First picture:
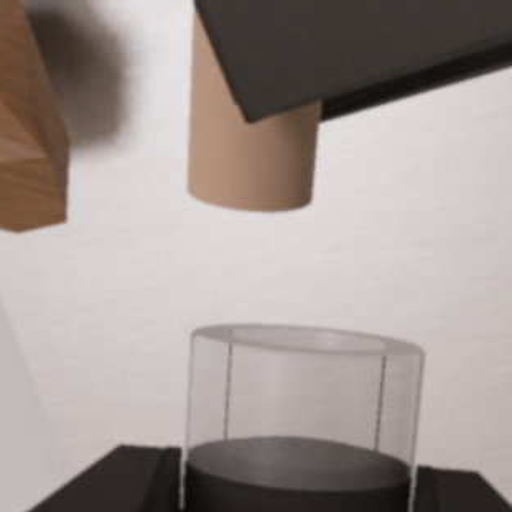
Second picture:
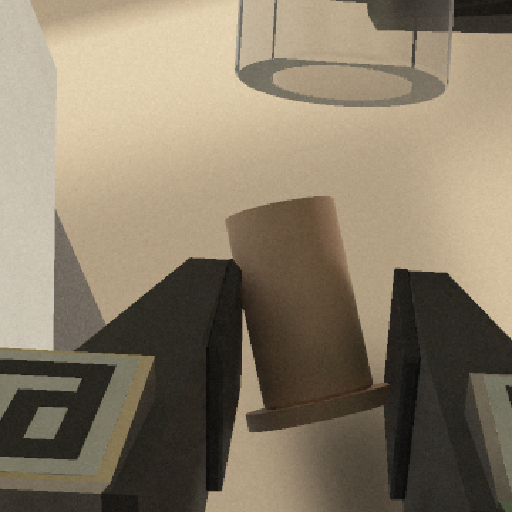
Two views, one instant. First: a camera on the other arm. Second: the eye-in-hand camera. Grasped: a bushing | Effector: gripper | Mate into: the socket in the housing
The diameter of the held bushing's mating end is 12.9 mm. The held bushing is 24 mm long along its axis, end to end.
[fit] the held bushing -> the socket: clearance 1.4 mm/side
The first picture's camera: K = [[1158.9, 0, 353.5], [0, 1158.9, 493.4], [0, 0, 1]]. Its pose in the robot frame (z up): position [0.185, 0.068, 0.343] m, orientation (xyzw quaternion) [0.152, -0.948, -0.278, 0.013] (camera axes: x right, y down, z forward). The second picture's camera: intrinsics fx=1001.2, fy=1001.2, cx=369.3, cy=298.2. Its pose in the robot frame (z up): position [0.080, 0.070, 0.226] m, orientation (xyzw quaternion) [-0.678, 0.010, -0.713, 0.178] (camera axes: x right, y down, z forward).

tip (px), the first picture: (250, 194)
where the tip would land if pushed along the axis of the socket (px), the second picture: (286, 95)
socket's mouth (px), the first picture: (308, 338)
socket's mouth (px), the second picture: (342, 84)
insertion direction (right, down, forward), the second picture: [0.06, -1.00, 0.02]
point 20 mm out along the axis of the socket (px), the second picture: (331, 266)
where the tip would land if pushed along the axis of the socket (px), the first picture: (242, 325)
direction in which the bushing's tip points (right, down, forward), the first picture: [-0.10, 0.87, 0.49]
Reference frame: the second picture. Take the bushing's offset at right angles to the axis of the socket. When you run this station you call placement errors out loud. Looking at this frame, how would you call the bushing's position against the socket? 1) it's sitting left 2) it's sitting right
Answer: 1
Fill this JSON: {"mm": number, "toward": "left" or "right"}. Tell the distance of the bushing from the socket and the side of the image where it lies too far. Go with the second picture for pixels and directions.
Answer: {"mm": 6.2, "toward": "left"}
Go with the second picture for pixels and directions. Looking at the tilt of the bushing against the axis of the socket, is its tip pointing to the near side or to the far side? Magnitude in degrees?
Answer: far side, 1.8 deg
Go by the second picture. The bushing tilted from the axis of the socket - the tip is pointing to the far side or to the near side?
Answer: far side
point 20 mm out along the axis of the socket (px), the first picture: (324, 129)
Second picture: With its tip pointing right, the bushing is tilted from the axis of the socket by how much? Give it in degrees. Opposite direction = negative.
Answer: -15.2
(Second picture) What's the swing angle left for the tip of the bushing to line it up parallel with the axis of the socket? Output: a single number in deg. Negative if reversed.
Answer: -15.2
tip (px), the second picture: (279, 210)
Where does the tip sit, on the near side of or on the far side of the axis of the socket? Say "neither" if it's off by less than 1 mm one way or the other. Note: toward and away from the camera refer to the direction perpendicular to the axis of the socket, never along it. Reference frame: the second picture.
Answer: far side
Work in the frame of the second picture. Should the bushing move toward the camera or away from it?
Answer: toward
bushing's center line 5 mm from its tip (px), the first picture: (253, 144)
